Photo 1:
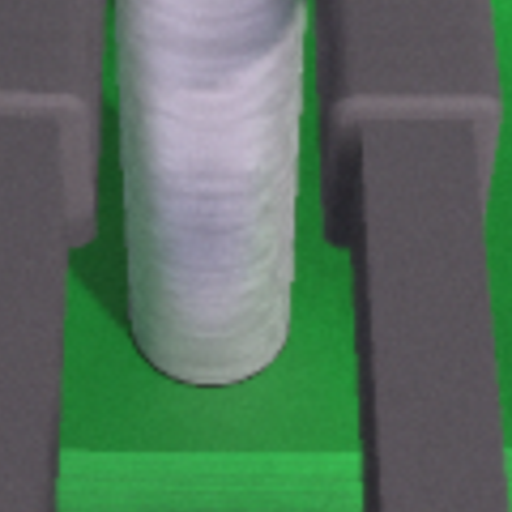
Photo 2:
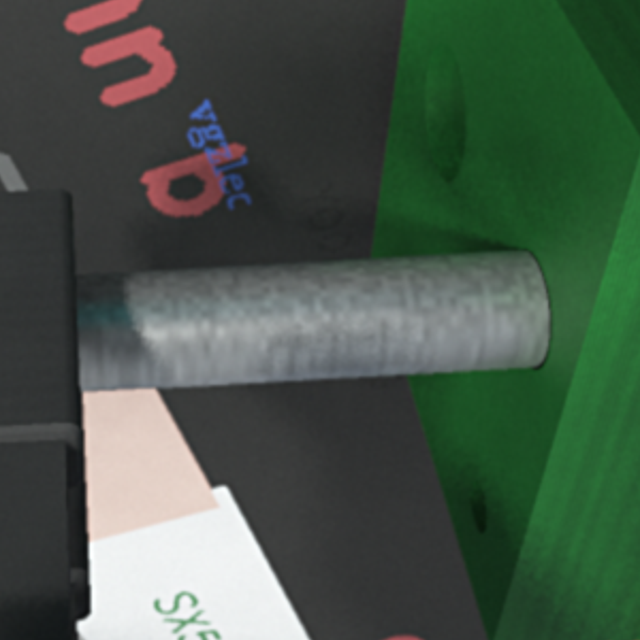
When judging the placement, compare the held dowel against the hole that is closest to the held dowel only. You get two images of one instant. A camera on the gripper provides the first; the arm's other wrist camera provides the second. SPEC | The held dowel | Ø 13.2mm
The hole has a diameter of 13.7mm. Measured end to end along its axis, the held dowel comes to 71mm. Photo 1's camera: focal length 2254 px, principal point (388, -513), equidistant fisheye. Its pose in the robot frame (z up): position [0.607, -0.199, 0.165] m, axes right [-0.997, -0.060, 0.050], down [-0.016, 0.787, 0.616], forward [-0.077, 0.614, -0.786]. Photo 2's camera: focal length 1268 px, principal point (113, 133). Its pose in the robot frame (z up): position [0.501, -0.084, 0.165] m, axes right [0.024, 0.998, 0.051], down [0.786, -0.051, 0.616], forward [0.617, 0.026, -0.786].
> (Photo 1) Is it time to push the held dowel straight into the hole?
Yes. It's lined up and straight, so push it straight in.
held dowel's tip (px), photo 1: (210, 316)
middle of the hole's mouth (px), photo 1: (208, 317)
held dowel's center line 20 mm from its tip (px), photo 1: (209, 184)
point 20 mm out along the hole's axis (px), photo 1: (208, 185)
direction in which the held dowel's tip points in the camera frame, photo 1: [-0.06, 0.79, 0.61]
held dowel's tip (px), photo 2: (527, 308)
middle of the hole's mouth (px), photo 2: (529, 308)
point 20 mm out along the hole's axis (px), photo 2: (353, 318)
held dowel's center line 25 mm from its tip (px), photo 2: (308, 320)
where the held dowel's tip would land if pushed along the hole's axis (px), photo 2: (529, 307)
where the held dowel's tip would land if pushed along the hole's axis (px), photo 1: (210, 317)
